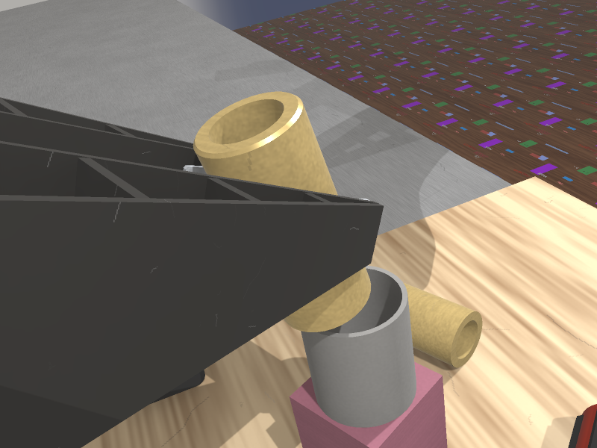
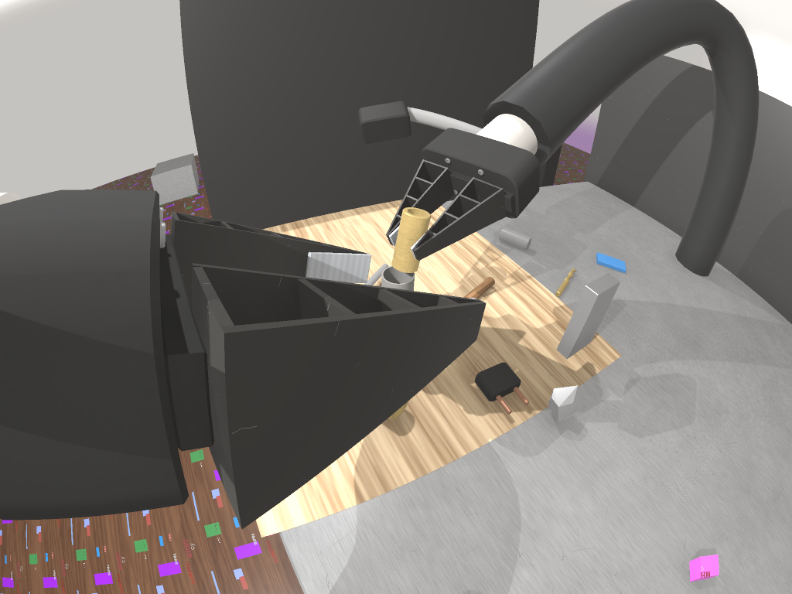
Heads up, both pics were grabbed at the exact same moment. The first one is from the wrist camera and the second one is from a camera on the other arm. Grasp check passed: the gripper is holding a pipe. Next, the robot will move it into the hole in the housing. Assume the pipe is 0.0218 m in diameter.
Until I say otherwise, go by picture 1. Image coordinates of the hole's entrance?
x=350, y=298
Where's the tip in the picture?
x=324, y=295
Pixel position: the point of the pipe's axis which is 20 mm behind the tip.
x=295, y=229
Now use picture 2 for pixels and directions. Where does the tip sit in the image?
x=404, y=266
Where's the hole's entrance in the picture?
x=398, y=274
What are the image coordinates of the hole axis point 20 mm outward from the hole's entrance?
x=398, y=253
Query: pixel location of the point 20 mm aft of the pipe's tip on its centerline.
x=409, y=243
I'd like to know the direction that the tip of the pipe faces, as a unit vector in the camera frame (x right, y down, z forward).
[-0.19, 0.82, 0.54]
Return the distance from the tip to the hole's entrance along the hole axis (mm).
5.3 mm
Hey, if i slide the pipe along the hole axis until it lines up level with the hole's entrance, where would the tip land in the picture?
x=404, y=271
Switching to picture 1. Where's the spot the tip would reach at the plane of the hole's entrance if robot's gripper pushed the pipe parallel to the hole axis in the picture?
x=328, y=312
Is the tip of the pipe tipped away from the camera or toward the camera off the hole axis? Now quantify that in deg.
away, 4.9°
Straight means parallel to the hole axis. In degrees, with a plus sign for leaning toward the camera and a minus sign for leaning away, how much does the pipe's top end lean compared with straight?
+4.9°
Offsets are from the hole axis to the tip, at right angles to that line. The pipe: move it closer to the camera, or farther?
Farther
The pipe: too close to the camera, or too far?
Too close
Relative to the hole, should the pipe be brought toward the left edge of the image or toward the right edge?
It should be brought toward the right edge.
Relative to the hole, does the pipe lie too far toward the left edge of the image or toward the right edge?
It lies too far toward the left edge.
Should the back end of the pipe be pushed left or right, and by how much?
Right, 10.0°
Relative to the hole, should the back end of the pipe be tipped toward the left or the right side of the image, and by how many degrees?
Toward the right side, 10.0 degrees
